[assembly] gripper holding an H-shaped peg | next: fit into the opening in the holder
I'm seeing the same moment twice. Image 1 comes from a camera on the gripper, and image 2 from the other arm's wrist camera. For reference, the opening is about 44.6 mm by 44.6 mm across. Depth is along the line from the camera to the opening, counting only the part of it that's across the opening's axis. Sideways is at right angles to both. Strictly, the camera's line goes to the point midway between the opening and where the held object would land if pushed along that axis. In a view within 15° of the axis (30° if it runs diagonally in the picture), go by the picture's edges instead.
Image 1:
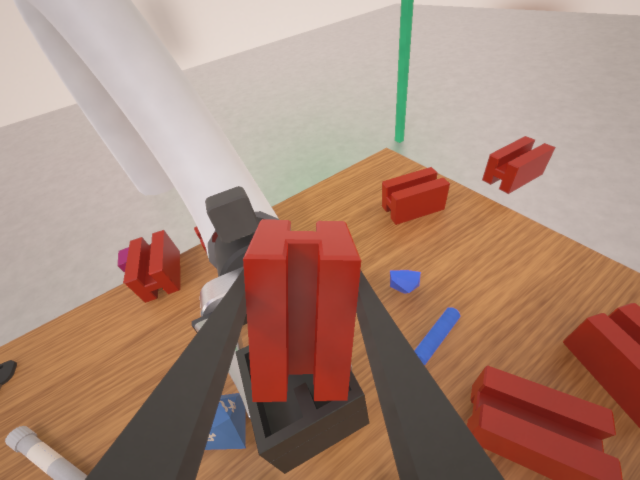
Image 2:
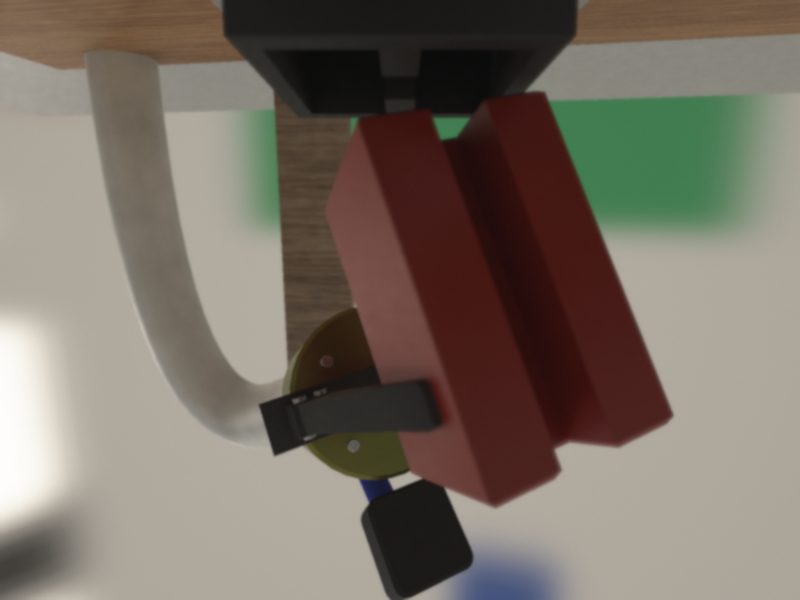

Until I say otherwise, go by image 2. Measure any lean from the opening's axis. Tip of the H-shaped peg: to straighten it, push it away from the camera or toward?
Toward

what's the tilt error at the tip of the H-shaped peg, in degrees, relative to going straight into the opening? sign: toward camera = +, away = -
-14.9°

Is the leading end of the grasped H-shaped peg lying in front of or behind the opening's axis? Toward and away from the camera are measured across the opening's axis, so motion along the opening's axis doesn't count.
behind

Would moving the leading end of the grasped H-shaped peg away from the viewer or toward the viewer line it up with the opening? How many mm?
toward, 5.8 mm

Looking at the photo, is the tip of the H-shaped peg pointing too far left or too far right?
It's pointing too far left.

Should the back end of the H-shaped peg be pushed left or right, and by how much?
Left, 19.0°

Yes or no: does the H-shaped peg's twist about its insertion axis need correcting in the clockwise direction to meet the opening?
No

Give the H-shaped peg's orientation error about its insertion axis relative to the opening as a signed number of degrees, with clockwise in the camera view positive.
20.0°
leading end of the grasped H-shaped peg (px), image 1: (301, 366)
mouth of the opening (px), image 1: (293, 370)
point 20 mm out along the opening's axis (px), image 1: (284, 353)
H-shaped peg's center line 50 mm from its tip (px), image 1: (302, 275)
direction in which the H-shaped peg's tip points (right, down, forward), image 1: [-0.04, 0.93, 0.37]
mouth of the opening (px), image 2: (400, 88)
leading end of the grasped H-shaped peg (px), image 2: (420, 152)
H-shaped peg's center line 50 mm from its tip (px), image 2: (498, 367)
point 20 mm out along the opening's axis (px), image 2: (400, 187)
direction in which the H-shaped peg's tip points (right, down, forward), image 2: [-0.32, -0.94, 0.11]
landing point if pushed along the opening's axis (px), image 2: (421, 96)
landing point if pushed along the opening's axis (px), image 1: (305, 376)

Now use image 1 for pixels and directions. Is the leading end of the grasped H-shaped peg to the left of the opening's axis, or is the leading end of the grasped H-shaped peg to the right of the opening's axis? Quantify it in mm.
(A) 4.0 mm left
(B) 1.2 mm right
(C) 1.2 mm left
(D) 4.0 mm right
D
